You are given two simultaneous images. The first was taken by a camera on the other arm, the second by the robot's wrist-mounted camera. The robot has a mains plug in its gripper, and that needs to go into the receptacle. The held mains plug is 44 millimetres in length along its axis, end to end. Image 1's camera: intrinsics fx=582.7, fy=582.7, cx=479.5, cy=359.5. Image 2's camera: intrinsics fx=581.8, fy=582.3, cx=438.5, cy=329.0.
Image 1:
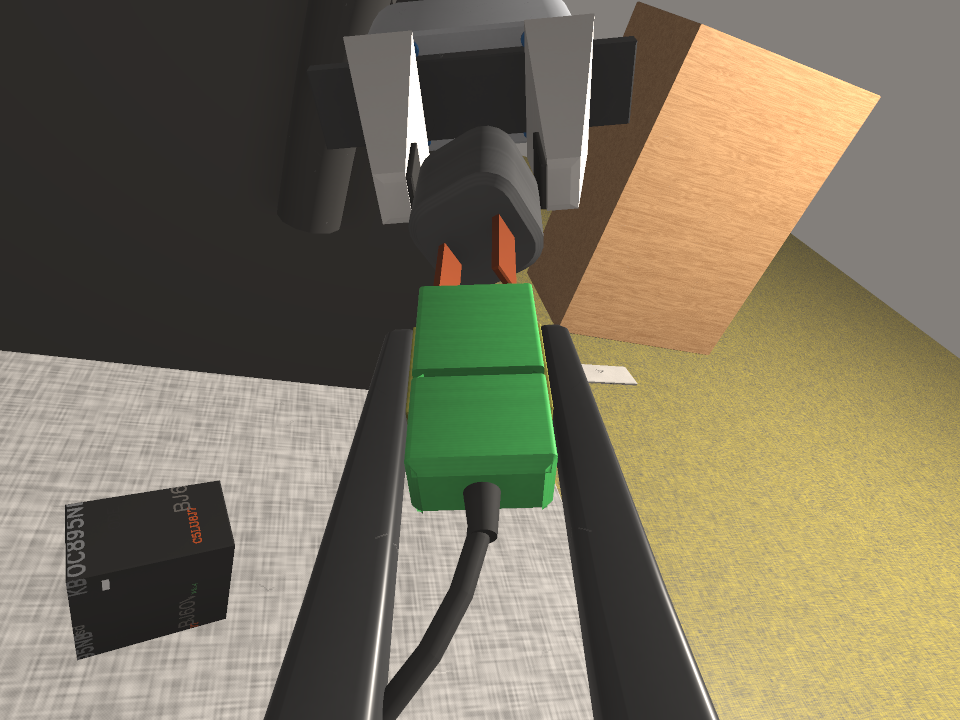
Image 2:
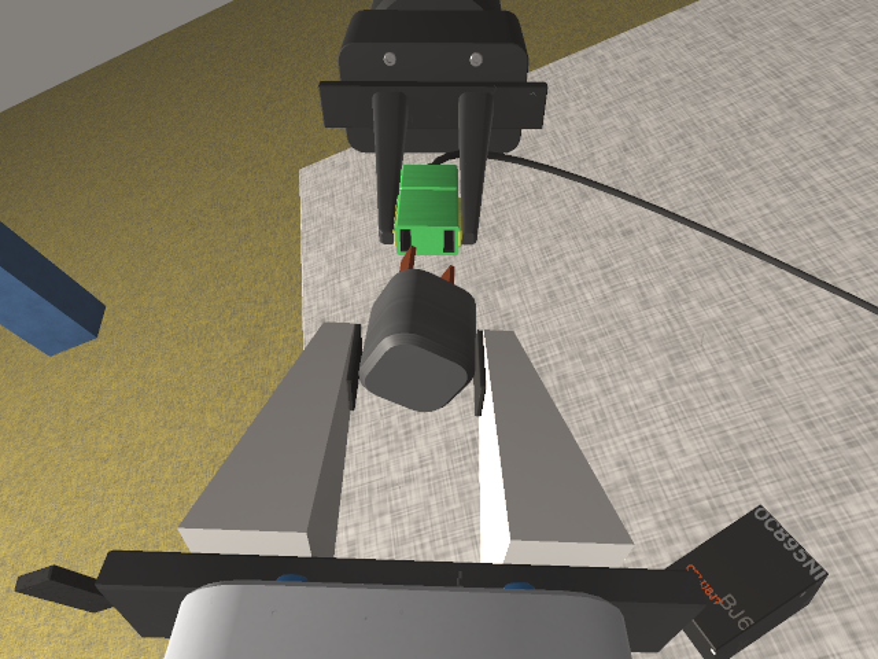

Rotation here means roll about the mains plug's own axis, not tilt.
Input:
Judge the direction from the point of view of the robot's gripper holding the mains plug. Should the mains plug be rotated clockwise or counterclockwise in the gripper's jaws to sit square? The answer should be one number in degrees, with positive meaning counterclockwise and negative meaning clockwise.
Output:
27
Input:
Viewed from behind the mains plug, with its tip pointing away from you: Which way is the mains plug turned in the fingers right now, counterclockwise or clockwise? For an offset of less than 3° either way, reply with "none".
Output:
Clockwise
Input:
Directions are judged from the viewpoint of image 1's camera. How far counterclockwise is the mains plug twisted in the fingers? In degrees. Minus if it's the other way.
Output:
27
